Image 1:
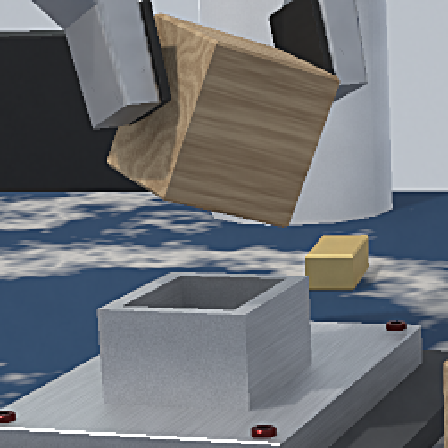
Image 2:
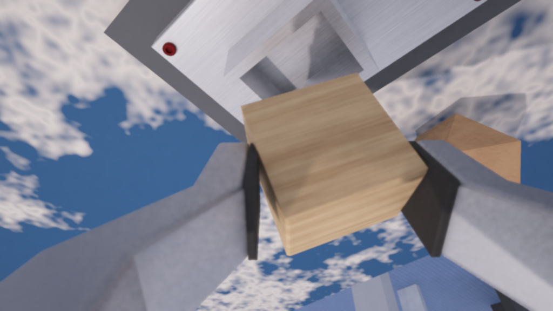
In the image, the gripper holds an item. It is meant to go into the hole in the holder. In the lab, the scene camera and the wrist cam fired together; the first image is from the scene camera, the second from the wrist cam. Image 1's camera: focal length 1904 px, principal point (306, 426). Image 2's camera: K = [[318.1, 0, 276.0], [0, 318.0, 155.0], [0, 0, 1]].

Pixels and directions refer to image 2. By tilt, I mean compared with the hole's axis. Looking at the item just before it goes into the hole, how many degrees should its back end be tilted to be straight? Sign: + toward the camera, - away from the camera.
+14°

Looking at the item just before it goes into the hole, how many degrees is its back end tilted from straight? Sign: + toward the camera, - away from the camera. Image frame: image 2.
-14°

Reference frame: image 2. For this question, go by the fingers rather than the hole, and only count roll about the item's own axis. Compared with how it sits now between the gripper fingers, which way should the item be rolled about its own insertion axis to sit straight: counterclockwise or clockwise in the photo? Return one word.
clockwise

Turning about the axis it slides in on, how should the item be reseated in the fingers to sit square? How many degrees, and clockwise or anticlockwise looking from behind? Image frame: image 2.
3 degrees clockwise

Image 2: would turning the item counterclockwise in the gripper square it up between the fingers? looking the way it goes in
no

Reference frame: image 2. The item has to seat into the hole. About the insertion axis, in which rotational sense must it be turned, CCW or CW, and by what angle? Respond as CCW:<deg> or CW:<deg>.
CCW:36

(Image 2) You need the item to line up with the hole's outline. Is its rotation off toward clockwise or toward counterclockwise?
It's off toward clockwise.

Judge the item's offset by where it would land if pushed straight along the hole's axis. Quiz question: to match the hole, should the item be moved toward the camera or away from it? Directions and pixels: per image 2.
Toward it

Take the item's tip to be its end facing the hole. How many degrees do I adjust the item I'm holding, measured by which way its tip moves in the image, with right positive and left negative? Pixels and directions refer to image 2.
16°

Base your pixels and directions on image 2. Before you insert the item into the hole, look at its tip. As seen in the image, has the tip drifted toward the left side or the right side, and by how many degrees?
The left side, 16 degrees

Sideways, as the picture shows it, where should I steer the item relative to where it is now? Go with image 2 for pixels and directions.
Further right
